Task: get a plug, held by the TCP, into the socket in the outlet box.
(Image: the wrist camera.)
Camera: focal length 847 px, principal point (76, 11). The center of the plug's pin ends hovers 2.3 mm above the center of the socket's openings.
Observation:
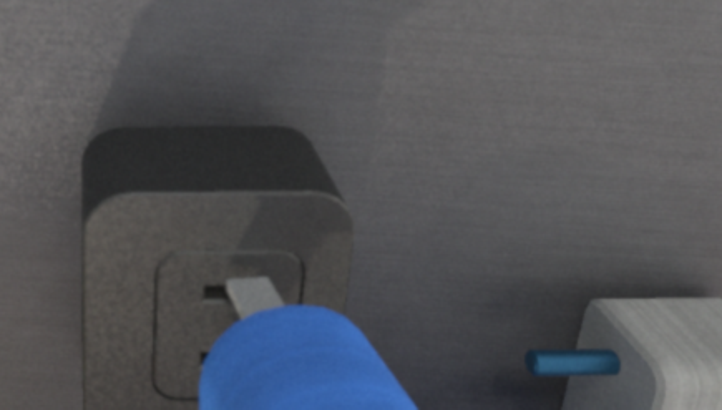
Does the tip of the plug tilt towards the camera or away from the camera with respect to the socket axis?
away

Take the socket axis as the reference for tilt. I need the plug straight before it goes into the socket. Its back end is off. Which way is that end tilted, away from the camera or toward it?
Toward the camera.

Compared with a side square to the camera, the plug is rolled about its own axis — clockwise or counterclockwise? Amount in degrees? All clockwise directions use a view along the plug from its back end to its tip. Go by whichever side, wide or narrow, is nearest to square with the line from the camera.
26° clockwise

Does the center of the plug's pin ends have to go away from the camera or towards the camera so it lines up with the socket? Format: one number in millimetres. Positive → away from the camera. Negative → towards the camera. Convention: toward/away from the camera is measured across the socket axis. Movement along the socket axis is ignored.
2.8

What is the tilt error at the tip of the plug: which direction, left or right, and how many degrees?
Left, 7°
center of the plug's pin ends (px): (244, 319)
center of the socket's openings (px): (226, 327)
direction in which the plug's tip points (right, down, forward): [-0.10, -0.21, 0.97]
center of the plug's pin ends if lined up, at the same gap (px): (229, 338)
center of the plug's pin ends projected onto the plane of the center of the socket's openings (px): (241, 309)
